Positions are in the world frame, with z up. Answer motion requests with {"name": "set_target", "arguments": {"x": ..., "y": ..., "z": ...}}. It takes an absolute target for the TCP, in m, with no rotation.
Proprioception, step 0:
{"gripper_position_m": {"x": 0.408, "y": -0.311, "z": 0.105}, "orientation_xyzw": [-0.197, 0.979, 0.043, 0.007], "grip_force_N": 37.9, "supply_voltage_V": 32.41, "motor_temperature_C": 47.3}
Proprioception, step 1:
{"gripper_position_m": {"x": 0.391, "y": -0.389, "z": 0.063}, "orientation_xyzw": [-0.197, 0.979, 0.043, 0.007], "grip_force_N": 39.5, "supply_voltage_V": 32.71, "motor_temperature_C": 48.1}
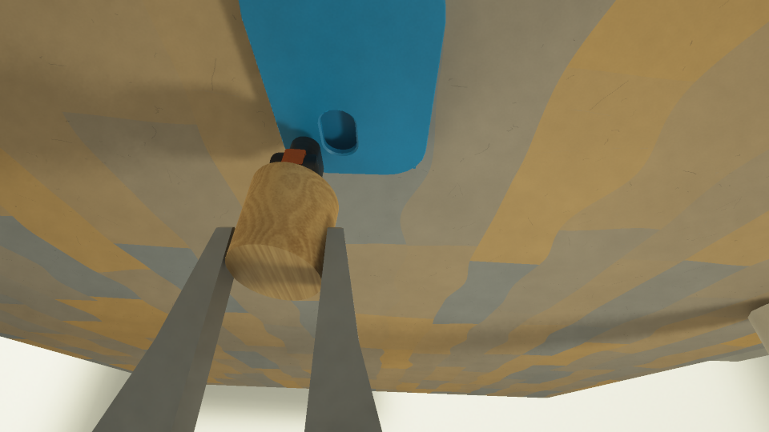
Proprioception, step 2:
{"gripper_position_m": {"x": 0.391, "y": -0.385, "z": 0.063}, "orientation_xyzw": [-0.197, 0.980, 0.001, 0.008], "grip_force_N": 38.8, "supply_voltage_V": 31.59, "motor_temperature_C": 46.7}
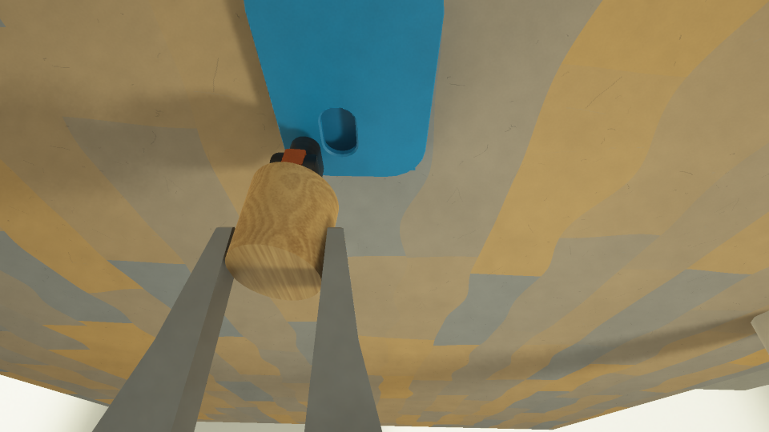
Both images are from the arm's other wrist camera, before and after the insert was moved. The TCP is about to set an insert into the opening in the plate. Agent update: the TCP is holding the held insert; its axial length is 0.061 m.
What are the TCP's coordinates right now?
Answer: {"x": 0.391, "y": -0.385, "z": 0.063}
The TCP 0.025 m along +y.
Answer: {"name": "set_target", "arguments": {"x": 0.391, "y": -0.360, "z": 0.063}}
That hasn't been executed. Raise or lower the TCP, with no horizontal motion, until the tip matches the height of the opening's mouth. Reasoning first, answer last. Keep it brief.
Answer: Now at {"x": 0.391, "y": -0.385, "z": 0.063}
Move by {"x": 0.000, "y": 0.000, "z": -0.005}
x: 0.391 + 0.000 = 0.391
y: -0.385 + 0.000 = -0.385
z: 0.063 - 0.005 = 0.058
So: {"name": "set_target", "arguments": {"x": 0.391, "y": -0.385, "z": 0.058}}
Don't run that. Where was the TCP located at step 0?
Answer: {"x": 0.408, "y": -0.311, "z": 0.105}
